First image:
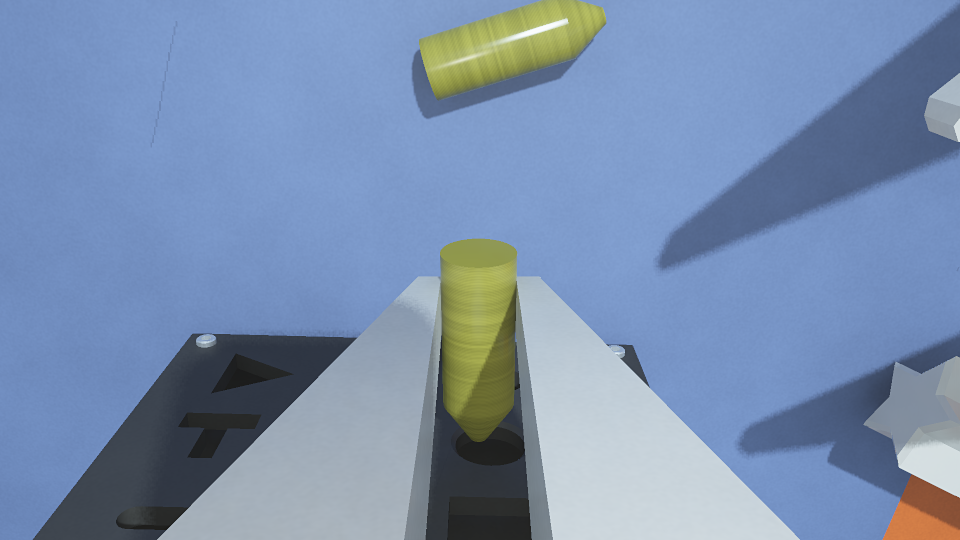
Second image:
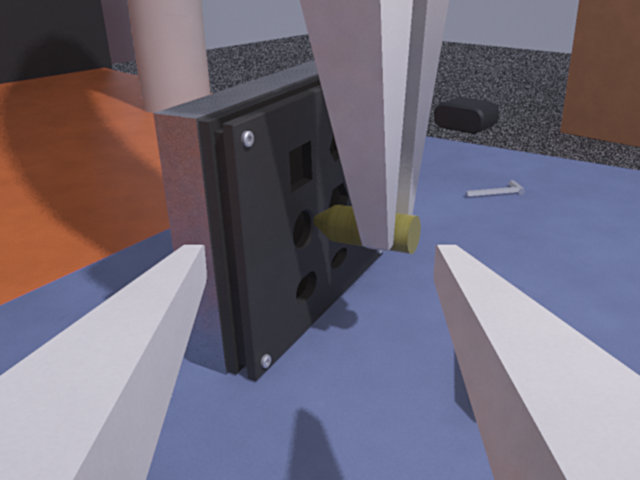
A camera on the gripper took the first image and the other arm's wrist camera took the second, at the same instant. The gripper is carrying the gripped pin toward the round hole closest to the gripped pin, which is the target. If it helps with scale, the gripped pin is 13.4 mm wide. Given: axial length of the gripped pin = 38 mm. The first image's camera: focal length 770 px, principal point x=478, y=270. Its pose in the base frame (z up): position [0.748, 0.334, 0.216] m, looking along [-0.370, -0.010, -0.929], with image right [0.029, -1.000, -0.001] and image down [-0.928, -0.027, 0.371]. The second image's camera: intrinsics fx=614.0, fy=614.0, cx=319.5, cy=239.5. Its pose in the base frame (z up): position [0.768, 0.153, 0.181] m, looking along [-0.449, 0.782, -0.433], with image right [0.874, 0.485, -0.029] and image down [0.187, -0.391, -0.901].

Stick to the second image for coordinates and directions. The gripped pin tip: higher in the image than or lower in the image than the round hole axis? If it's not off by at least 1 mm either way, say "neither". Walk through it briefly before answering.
Tip at x=315, y=220, round hole at x=304, y=229
Gap along the axis ≈ 3.6 mm
Pushed straight in, it lands at x=307, y=218
Its miss has a component of 11.6 px up in the image
Scale that way ≈ 2.7 px/mm
Offset = 11.6 / 2.7 = 4.3 mm
Answer: Higher

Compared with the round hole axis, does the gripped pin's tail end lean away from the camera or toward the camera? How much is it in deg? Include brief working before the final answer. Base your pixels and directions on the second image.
Tip at x=315, y=220
30 mm back along its center line: x=391, y=231
If it were straight, that would be at x=390, y=235
The difference has a component of 0.3 px away from the camera
At about 1.01 px/mm, that's 0.3 / 1.01 = 0.3 mm
Its tail end leans asin(0.3 / 30) = 1° that way, so its tip points toward the camera
Answer: 1° away

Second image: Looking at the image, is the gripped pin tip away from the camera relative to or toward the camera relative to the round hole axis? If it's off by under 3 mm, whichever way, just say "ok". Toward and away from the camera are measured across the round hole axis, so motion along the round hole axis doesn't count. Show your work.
The second image: tip at x=315, y=220, round hole at x=304, y=229
The first image: tip at x=478, y=436, round hole at x=490, y=441
Let g be the gap along the axis, d the offset away from the second image's camera, and s the offset downward in the second image
s ≈ -4.3 mm
In the second image it looks 3.4 mm out along the axis: 0.88 g + 0.47 d + 0.01 s = 3.4
In the first image it looks -2.3 mm across the axis (right is positive): -0.9 d + 0.43 s = -2.3
Solving: g = 3.6 mm, d = 0.5 mm
Answer: ok

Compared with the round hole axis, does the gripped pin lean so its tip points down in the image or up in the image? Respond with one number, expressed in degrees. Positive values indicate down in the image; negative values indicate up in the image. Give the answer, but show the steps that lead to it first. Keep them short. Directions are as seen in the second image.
Tip at x=315, y=220
30 mm back along its center line: x=391, y=231
If it were straight, that would be at x=390, y=235
The difference has a component of 3.6 px up in the image
At about 2.88 px/mm, that's 3.6 / 2.88 = 1.2 mm
Its tail end leans asin(1.2 / 30) = 2° that way, so its tip points down in the image
Answer: 2
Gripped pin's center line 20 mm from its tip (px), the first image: x=478, y=345
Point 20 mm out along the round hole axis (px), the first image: x=494, y=352
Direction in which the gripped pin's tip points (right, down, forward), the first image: [0.00, 0.92, 0.40]
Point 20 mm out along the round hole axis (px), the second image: x=352, y=239
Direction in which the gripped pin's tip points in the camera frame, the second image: [-0.89, -0.15, 0.44]
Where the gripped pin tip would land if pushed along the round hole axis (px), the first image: x=478, y=452
